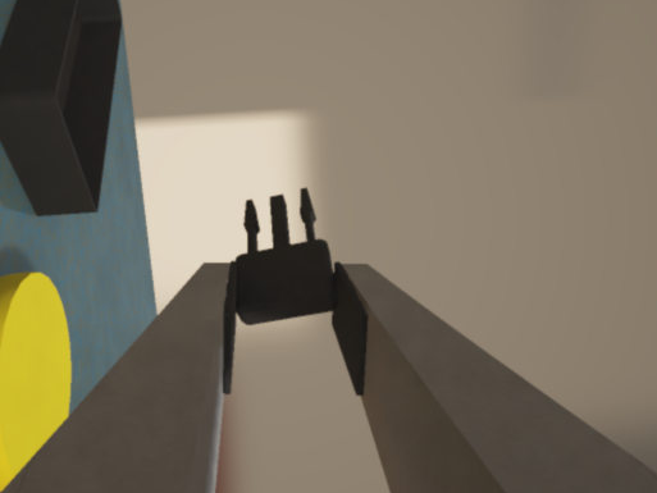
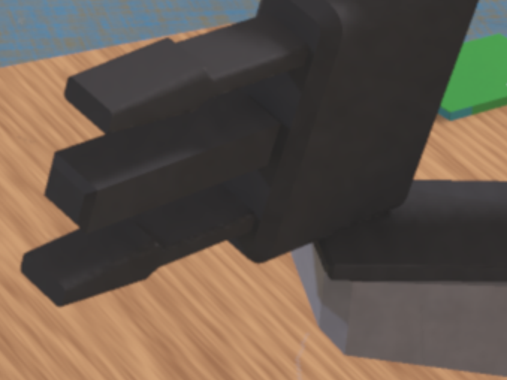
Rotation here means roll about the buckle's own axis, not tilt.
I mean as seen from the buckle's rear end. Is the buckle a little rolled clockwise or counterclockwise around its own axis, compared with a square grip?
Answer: counterclockwise
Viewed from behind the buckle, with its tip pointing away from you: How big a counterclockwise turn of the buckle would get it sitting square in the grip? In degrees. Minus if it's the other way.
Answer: -16
